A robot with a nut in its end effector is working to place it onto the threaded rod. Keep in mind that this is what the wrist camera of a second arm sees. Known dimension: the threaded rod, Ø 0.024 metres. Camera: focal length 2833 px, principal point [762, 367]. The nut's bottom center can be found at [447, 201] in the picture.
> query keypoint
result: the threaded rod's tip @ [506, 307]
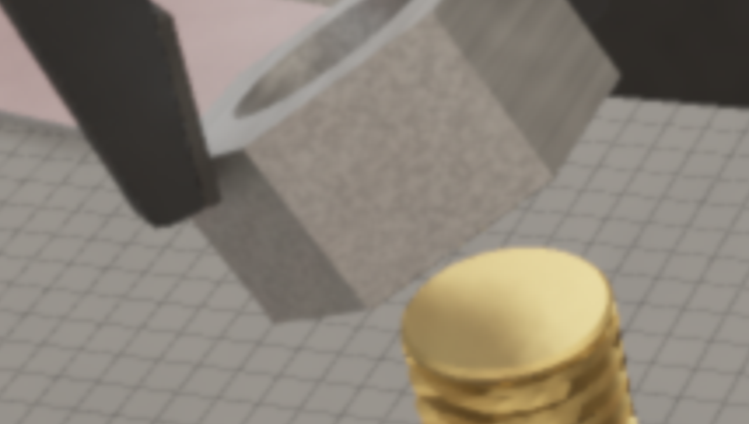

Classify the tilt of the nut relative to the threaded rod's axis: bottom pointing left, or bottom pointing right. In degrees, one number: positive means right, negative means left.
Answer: 24.8

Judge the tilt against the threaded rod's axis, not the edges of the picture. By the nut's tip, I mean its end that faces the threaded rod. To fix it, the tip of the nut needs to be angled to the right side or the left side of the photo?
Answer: It needs to be angled to the left side.

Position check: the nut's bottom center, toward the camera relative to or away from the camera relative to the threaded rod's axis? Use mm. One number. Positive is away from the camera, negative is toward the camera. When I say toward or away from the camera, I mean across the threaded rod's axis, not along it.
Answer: 2.1

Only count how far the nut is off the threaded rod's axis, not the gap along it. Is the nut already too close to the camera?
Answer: No

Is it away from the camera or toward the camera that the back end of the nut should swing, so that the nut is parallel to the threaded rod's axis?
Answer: toward
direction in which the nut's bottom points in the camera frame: [0.55, 0.76, 0.34]
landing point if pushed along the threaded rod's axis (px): [469, 303]
